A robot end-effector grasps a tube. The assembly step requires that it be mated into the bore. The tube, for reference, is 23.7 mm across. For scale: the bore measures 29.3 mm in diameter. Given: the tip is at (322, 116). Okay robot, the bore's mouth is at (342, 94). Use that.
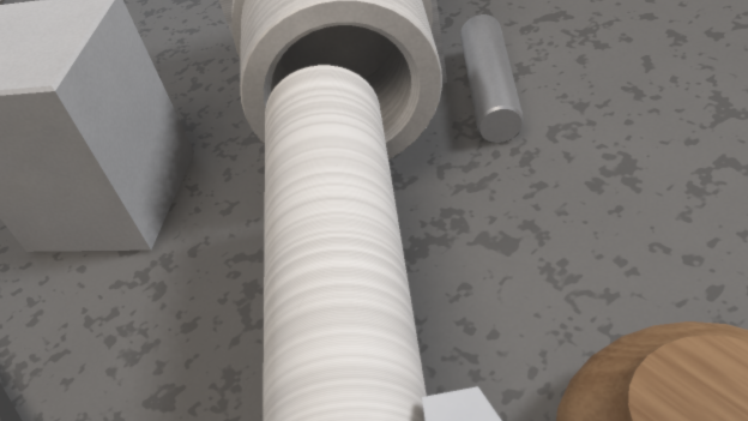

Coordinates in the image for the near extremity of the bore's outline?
(335, 30)

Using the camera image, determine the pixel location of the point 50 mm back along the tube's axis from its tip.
(337, 300)

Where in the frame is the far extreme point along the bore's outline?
(348, 150)

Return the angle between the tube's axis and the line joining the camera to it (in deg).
36°

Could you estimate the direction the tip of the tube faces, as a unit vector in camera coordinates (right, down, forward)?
[-0.07, -0.75, 0.66]

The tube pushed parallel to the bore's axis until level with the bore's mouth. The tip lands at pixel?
(321, 106)

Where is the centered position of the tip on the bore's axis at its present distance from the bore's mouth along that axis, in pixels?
(343, 104)

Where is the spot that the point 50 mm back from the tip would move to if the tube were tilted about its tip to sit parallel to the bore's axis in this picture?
(342, 301)

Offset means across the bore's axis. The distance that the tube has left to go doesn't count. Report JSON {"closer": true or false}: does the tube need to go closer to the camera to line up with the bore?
{"closer": true}

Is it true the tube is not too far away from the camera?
No

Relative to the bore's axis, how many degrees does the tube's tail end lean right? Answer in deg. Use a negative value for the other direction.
-1

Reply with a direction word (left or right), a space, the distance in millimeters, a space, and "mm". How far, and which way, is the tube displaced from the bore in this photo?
left 4.5 mm

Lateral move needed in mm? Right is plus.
4.5 mm
